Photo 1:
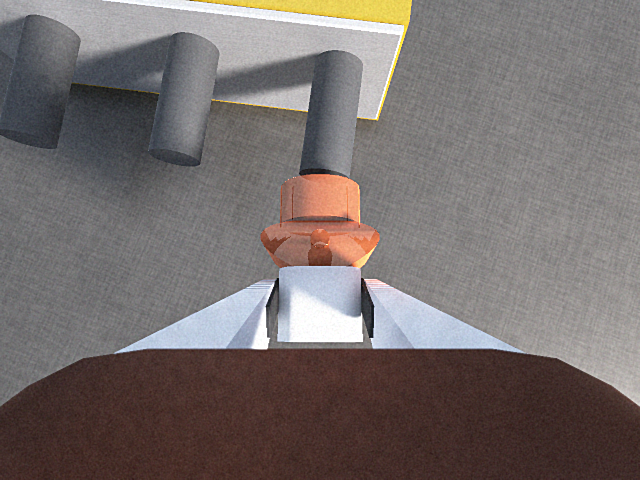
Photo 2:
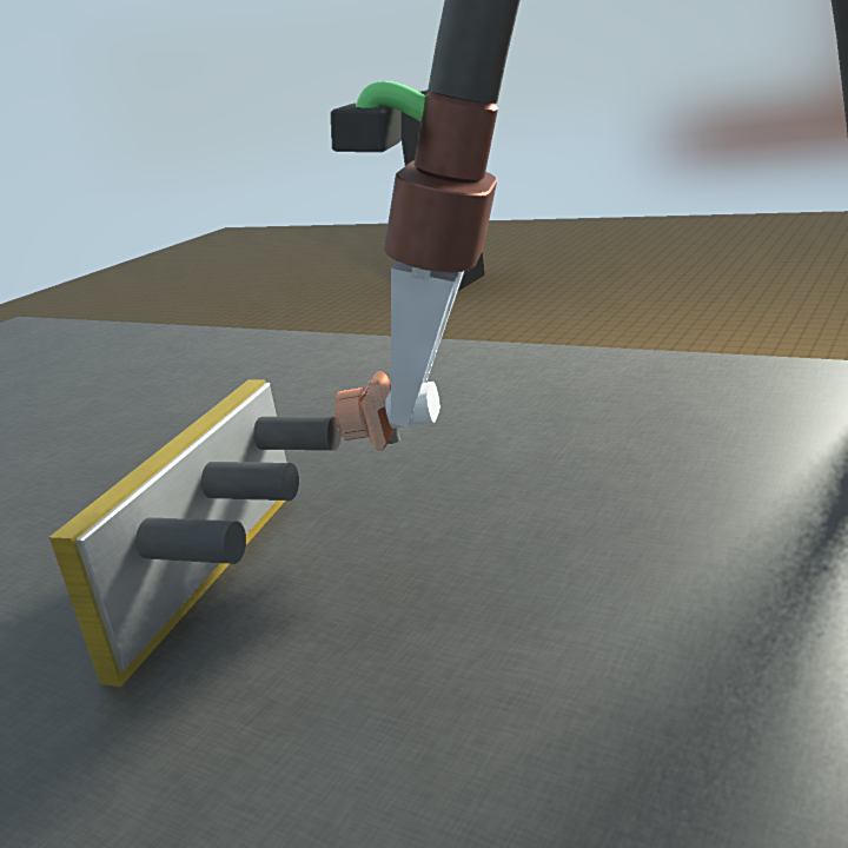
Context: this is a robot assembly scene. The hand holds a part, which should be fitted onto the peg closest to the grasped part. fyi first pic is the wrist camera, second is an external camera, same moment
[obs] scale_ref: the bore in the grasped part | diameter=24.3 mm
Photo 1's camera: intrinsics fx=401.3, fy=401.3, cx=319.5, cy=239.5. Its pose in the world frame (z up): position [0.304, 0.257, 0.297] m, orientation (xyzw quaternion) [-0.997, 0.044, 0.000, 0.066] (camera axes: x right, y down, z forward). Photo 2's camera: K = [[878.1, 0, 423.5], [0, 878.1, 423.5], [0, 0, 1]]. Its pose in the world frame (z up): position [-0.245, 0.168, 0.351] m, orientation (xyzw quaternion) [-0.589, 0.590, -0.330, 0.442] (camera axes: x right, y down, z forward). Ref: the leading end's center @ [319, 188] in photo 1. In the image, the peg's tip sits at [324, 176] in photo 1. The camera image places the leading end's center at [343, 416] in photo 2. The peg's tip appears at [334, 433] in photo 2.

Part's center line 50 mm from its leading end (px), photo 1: [319, 303]
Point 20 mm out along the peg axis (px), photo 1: [318, 217]
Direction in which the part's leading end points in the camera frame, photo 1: [0.00, -0.97, 0.23]
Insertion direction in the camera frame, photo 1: [0.13, -0.98, 0.13]
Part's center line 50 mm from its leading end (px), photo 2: [412, 405]
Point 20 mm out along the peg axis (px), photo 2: [360, 433]
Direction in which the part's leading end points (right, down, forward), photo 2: [-0.96, 0.15, 0.25]
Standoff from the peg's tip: 10 mm
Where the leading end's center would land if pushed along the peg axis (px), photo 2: [330, 416]
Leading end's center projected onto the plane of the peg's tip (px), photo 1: [322, 167]

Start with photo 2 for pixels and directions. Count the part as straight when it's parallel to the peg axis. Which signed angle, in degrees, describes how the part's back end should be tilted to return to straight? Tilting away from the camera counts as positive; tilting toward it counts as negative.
-4°

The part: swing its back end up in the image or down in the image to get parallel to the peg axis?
Down

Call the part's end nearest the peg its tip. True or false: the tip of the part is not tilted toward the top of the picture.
True

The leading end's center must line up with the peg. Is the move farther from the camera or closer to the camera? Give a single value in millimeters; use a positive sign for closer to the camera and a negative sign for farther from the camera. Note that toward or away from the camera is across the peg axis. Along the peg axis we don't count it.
-6

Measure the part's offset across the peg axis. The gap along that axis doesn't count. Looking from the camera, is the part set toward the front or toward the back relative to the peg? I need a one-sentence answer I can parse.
It is set toward the front.
